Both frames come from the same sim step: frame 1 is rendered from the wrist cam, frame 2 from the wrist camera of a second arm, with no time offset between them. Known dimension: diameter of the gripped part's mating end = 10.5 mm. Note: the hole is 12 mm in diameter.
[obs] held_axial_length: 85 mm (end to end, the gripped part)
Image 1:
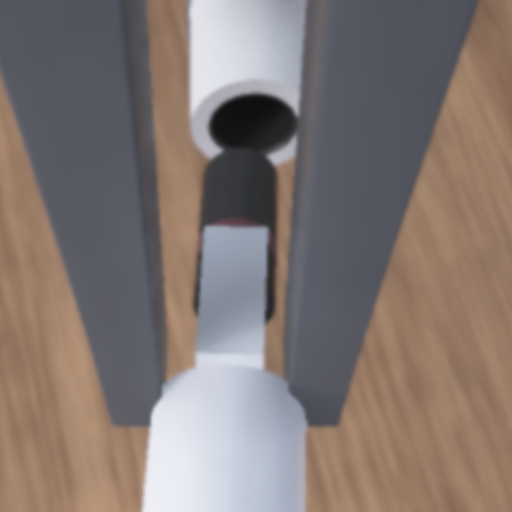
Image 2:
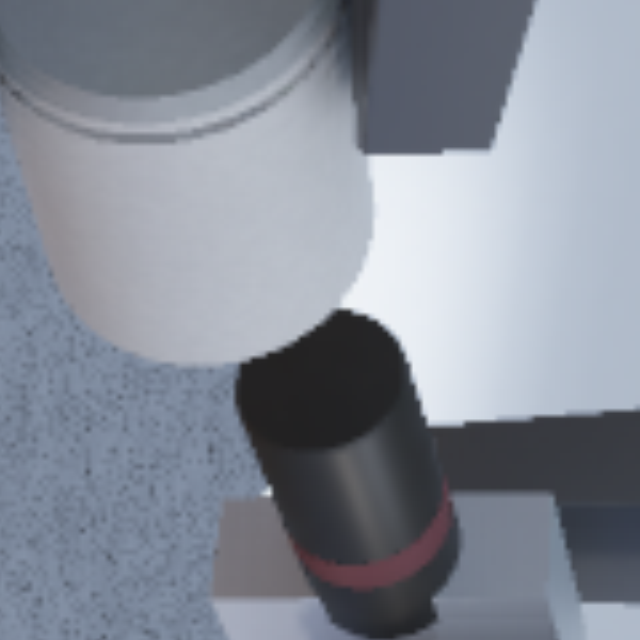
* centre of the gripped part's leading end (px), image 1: (240, 176)
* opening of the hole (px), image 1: (253, 126)
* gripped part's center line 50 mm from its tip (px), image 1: (225, 483)
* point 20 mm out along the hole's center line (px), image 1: (256, 237)
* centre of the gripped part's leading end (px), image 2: (319, 378)
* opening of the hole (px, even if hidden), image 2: (208, 220)
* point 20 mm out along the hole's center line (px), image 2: (244, 393)
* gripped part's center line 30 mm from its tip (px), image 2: (405, 614)
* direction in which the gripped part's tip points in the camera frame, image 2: [-0.26, -0.53, -0.81]
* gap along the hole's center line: 13.7 mm
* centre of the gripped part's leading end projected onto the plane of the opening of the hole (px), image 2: (300, 257)
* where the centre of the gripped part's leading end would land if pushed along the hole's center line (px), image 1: (238, 100)
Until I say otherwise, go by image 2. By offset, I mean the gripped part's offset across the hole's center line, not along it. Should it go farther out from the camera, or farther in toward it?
Farther out from the camera, 3.4 mm.
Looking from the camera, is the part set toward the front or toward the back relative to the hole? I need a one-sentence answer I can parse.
It is set toward the front.
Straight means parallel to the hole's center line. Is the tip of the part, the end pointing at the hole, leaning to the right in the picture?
No
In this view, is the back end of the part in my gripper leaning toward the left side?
No
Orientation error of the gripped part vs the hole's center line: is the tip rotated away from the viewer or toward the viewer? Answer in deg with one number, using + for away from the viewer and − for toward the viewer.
5
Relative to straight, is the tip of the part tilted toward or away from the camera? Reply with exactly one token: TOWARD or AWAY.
AWAY
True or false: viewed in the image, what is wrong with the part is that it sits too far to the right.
True
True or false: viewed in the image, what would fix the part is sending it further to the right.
False
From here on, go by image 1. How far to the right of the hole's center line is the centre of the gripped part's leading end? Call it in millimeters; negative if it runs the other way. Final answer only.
-2.0
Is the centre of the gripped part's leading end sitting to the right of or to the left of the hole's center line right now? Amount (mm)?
left, 2.0 mm
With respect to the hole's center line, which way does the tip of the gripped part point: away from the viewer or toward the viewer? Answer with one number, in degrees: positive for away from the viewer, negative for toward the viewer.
7
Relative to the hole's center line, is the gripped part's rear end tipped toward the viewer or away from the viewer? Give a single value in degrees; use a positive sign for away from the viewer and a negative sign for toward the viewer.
-7
